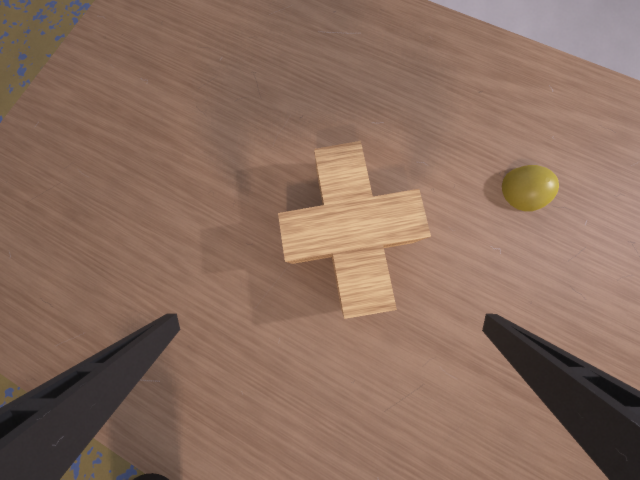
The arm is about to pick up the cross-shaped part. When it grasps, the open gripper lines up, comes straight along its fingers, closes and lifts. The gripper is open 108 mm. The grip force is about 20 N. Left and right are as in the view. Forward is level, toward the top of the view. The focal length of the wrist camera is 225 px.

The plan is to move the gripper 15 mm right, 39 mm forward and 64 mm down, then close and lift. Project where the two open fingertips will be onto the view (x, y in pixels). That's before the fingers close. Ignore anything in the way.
(269, 240) and (433, 238)

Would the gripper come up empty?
No.
